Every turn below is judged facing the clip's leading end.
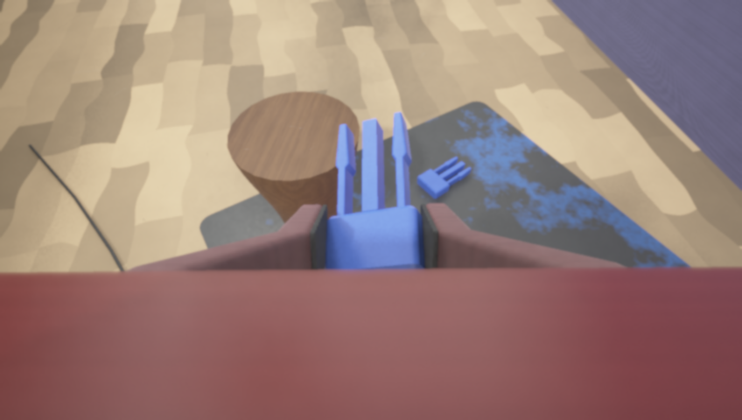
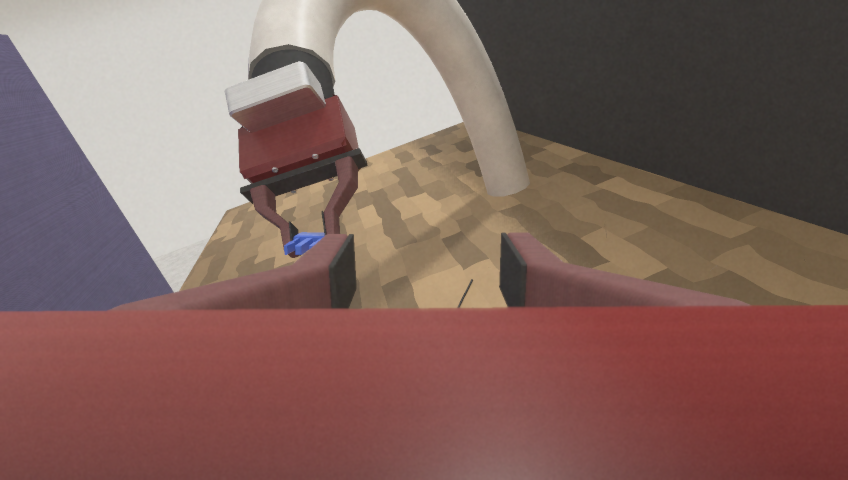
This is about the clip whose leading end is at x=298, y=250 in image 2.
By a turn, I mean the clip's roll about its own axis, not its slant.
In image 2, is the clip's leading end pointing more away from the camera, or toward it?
Toward
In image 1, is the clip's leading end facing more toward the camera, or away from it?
Away
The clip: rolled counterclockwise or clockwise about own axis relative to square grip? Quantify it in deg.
19° clockwise
